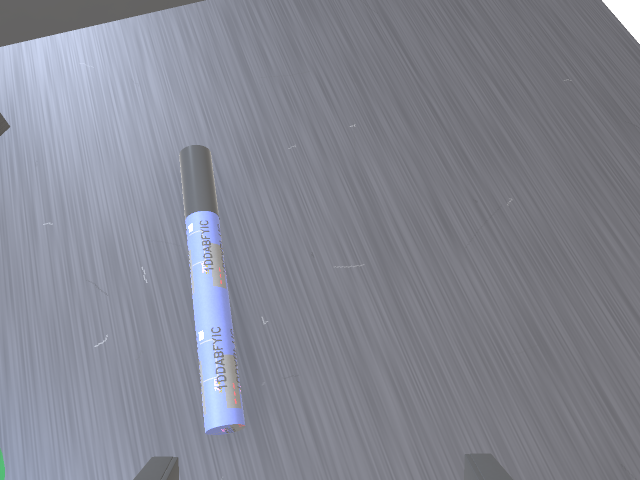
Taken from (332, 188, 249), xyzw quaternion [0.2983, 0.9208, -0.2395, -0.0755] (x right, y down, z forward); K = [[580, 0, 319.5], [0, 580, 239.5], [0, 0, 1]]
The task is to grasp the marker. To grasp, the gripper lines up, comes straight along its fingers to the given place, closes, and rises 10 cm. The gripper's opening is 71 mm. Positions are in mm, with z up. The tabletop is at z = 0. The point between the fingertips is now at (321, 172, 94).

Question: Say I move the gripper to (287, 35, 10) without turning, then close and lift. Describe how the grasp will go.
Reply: It's held firmly, and lifts cleanly.

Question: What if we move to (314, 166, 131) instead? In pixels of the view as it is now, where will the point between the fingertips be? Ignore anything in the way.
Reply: (331, 403)

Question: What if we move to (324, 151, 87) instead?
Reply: (266, 416)

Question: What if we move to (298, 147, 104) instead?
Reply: (336, 331)

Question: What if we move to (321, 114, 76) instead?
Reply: (214, 321)
